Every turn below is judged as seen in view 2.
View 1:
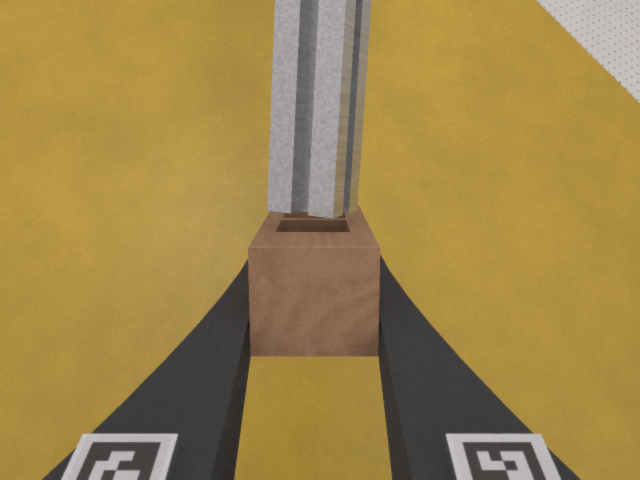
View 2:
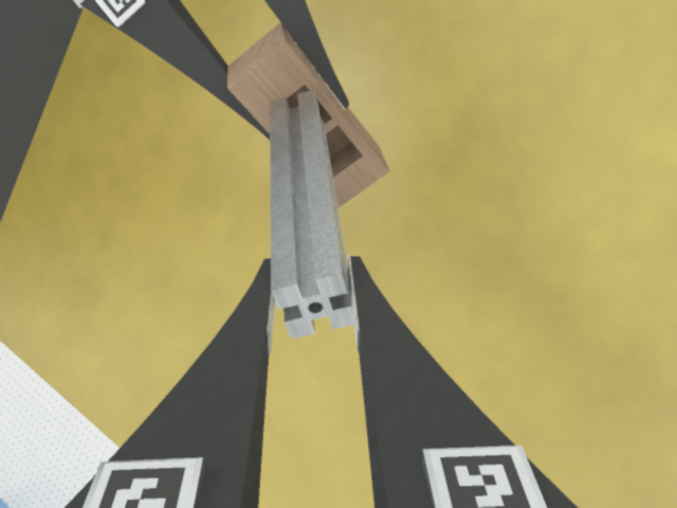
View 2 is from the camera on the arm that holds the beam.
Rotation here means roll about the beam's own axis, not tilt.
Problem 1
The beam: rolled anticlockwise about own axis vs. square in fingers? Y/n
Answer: yes

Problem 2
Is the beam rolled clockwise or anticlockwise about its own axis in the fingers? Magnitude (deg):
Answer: anticlockwise, 13°
